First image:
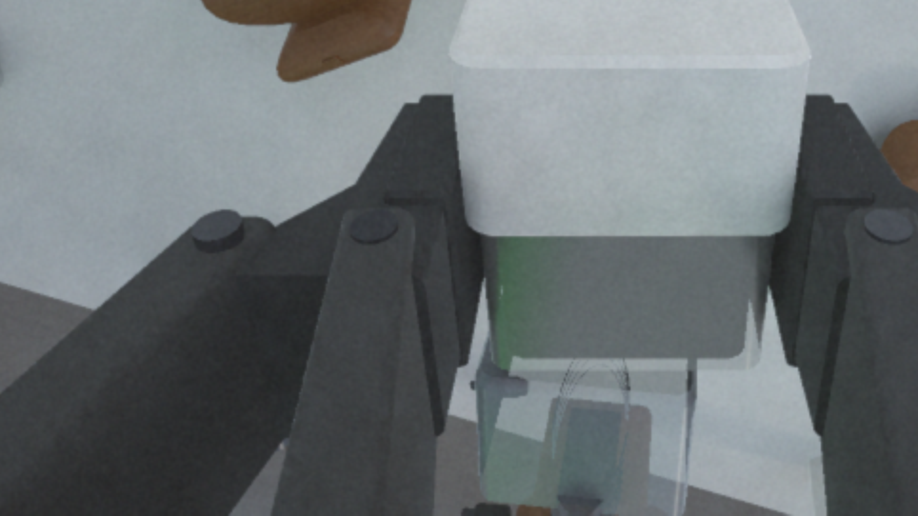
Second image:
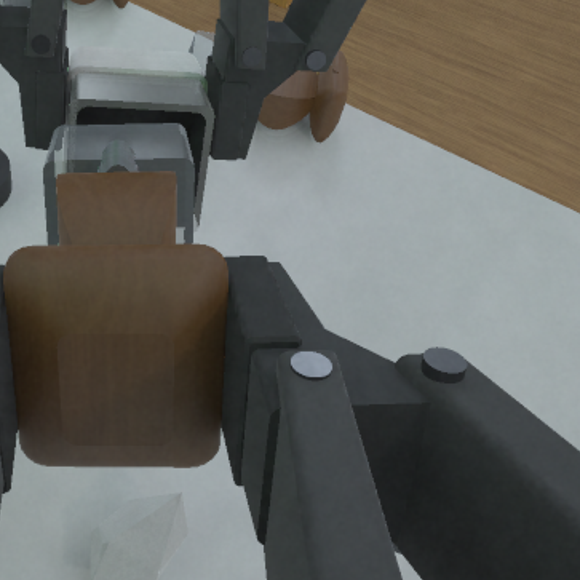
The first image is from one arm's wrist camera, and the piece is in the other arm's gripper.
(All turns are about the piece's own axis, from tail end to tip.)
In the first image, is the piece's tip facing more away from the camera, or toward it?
Toward
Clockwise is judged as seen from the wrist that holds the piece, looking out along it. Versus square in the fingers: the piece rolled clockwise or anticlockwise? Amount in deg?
0°
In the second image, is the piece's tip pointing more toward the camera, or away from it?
Away
